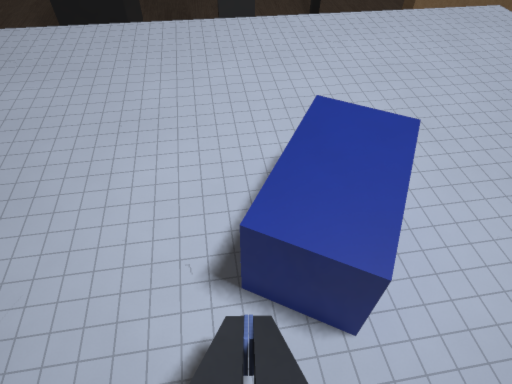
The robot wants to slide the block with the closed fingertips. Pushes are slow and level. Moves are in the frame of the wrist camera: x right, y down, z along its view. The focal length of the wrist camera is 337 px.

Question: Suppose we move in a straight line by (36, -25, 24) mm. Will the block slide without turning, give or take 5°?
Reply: No

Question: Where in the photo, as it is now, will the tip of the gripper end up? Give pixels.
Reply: (331, 252)

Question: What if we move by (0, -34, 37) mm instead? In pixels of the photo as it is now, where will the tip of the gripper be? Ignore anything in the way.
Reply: (250, 228)

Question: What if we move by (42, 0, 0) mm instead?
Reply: (361, 330)

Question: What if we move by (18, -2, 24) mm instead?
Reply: (291, 305)

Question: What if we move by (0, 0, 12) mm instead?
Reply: (249, 318)
